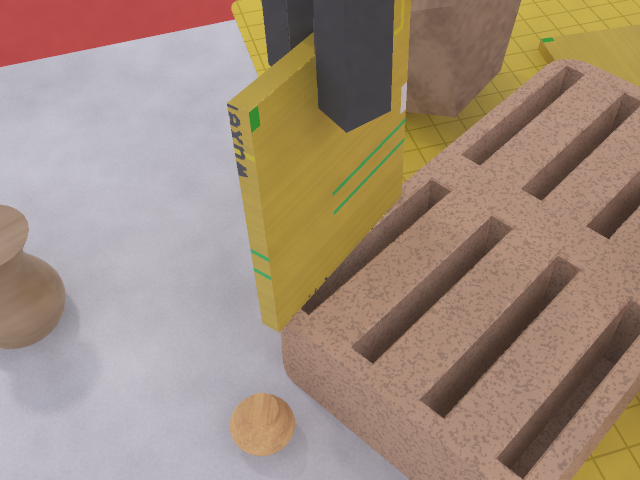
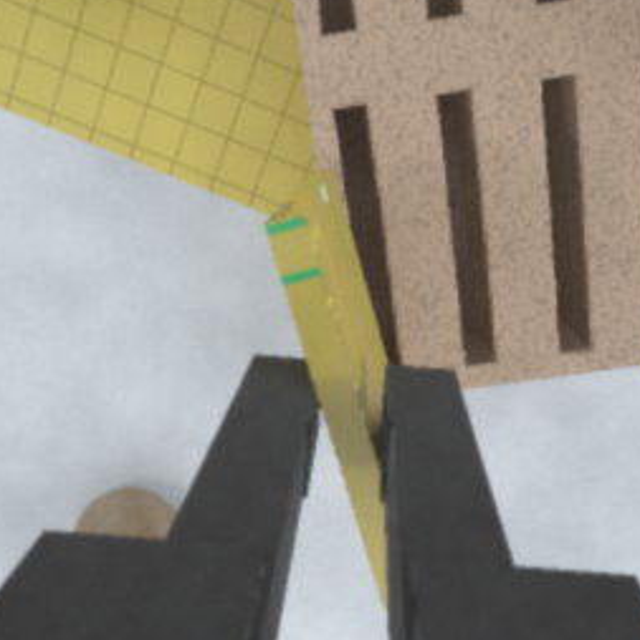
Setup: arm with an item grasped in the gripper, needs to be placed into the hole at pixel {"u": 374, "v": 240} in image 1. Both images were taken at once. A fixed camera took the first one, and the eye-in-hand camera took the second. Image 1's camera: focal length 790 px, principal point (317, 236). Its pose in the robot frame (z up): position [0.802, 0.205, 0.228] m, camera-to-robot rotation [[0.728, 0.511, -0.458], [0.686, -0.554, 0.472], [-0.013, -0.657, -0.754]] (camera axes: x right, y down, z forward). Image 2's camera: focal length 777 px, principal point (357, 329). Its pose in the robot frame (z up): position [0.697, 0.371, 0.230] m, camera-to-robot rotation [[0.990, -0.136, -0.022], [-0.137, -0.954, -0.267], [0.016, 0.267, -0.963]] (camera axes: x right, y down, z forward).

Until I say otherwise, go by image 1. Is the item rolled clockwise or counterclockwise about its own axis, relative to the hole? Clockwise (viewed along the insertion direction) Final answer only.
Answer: Counterclockwise
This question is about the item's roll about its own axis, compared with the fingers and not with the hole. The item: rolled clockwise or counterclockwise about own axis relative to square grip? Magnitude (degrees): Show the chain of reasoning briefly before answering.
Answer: Across its leading end, its midline runs from (328, 251) to (344, 259)
Square in the fingers, that would run from (330, 249) to (342, 261)
So it's rolled about 20° counterclockwise
Final answer: 20° counterclockwise
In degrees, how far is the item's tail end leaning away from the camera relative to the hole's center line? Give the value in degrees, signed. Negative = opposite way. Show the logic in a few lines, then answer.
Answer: If it were straight, the item would be seen about 40° from end-on
It's seen about 41° from end-on
Its tail end leans 41 - 40 = 1° away from the camera, so its leading end points towards the camera
Final answer: +1
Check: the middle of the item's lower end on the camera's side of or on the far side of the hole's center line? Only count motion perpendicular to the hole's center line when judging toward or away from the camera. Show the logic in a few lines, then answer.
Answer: Leading end at (336, 255), hole at (374, 240)
Gap along the axis ≈ 0.3 mm
Pushed straight in, it lands at (336, 256)
Its miss has a component of 16.7 px towards the camera
Scale that way ≈ 2.38 px/mm
Offset = 16.7 / 2.38 = 7.0 mm
Final answer: Camera's side
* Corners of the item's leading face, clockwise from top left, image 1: (386, 189), (401, 196), (278, 333), (262, 323)
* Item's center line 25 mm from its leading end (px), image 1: (334, 199)
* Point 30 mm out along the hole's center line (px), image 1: (378, 174)
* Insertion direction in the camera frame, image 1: [0.01, 0.66, 0.75]
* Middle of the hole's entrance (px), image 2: (368, 248)
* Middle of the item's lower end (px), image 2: (357, 300)
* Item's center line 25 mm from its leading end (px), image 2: (355, 327)
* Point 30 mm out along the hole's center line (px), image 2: (373, 271)
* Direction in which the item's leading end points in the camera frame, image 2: [0.02, -0.28, 0.96]
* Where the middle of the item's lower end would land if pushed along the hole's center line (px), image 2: (357, 300)
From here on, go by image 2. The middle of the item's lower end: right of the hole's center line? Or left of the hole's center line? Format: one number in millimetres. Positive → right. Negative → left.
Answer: -2.8
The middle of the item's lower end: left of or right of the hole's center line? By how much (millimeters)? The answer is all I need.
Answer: 2.8 mm left
